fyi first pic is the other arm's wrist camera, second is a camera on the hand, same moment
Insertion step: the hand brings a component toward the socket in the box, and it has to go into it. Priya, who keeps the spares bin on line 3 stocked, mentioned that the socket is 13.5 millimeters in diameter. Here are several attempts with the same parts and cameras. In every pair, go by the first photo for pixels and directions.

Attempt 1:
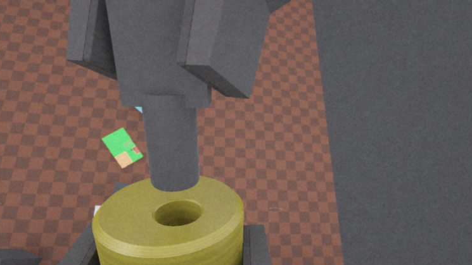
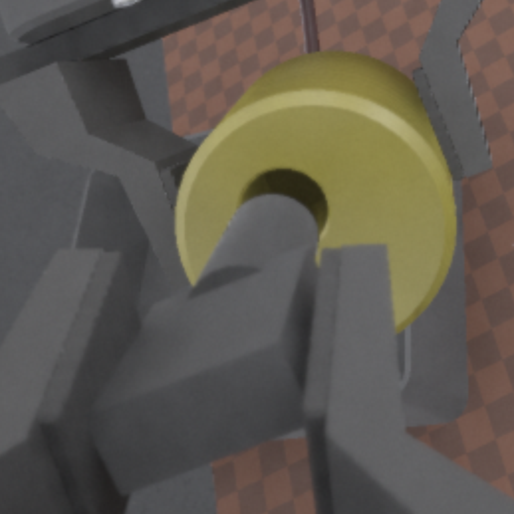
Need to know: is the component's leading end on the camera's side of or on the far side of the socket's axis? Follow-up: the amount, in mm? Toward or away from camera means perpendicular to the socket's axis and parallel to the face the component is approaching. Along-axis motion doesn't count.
0.0 mm
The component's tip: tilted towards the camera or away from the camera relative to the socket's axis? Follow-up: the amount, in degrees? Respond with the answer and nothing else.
0°
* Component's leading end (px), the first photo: (175, 180)
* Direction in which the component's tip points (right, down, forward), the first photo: [-0.01, 0.92, 0.39]

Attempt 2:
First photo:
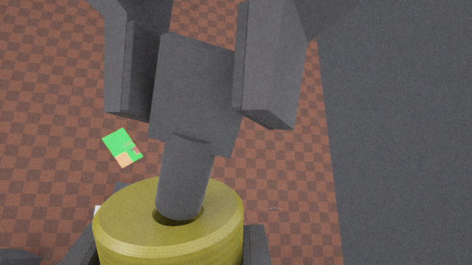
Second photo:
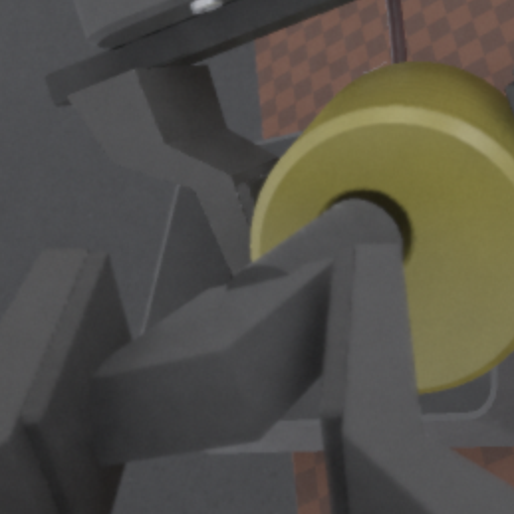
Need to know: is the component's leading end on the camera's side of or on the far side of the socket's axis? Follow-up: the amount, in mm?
0.1 mm to the far side
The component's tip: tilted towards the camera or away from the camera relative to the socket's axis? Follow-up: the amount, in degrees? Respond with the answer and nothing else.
10° away
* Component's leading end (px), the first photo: (178, 205)
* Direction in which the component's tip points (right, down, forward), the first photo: [-0.27, 0.84, 0.47]
